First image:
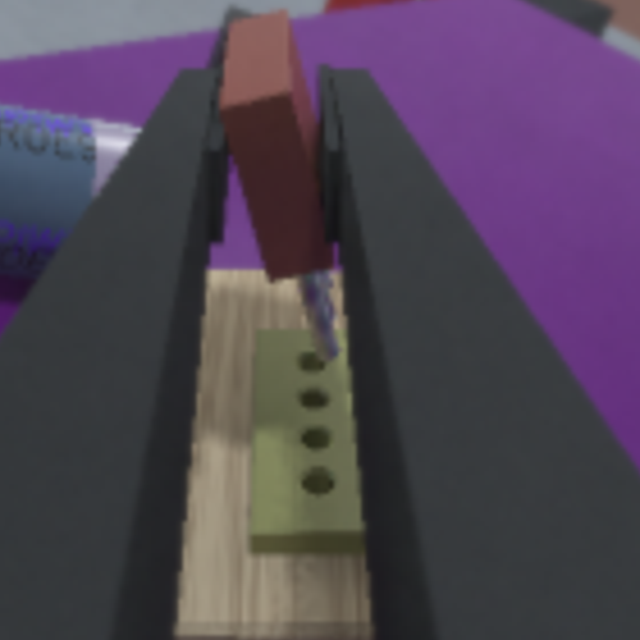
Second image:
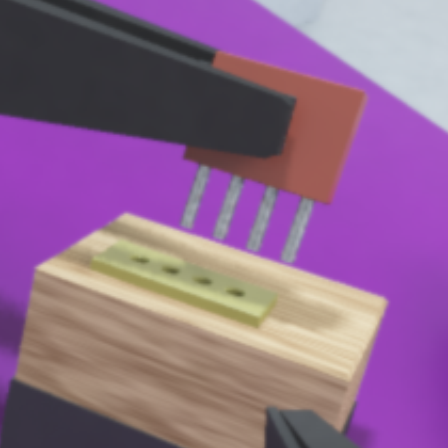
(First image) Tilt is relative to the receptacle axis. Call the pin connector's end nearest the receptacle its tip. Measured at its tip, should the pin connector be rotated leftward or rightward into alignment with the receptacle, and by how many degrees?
Leftward, 15°
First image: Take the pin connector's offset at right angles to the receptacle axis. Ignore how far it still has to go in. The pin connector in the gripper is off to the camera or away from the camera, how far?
Away from the camera, 9.6 mm.
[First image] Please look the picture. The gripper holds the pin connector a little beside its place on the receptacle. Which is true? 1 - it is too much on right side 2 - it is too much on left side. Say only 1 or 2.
1
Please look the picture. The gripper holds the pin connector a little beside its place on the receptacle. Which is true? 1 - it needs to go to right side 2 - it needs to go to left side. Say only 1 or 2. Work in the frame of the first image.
2
